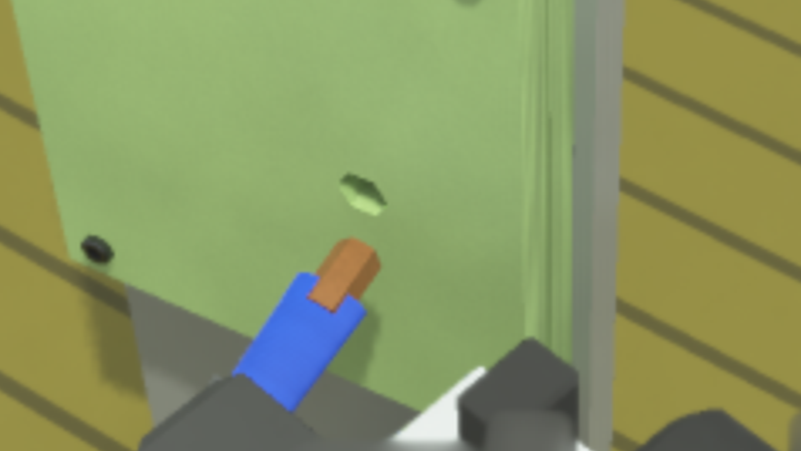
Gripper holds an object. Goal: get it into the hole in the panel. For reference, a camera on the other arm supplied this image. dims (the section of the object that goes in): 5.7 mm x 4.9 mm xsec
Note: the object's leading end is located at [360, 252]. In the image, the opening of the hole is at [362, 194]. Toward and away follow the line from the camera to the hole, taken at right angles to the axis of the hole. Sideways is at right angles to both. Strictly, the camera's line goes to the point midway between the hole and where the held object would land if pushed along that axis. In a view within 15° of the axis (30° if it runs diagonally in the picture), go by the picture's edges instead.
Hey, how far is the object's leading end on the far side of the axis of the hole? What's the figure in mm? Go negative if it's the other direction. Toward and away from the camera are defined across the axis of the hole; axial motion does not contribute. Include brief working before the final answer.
Tip at [360, 252], hole at [362, 194]
Gap along the axis ≈ 6.1 mm
Pushed straight in, it lands at [388, 215]
Its miss has a component of 0.8 px farther from the camera
Scale that way ≈ 4.81 px/mm
Offset = 0.8 / 4.81 = 0.2 mm
Answer: 0.2
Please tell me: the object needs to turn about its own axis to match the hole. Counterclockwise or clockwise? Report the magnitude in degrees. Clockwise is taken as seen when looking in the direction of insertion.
Hard to tell from this view: somewhere between 4 deg counterclockwise and 33 deg counterclockwise. I'd look again from closer, or from another side.
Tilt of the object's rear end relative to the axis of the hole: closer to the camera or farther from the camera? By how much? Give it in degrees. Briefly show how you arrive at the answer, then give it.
Tip at [360, 252]
10 mm back along its center line: [313, 320]
If it were straight, that would be at [312, 316]
The difference has a component of 2.5 px farther from the camera
At about 4.61 px/mm, that's 2.5 / 4.61 = 0.5 mm
Its rear end leans asin(0.5 / 10) = 3° that way, so its tip points closer to the camera
Answer: Farther, 3 deg
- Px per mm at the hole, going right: 8.9
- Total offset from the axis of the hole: 3.8 mm
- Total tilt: 3 deg
